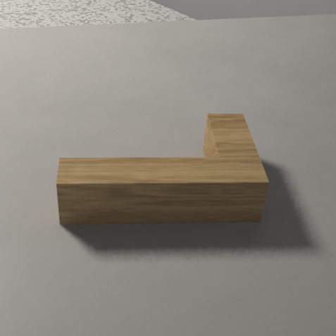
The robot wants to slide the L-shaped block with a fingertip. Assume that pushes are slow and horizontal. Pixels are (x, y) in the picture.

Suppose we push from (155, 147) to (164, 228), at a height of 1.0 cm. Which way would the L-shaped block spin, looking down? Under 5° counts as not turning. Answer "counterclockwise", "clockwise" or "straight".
counterclockwise
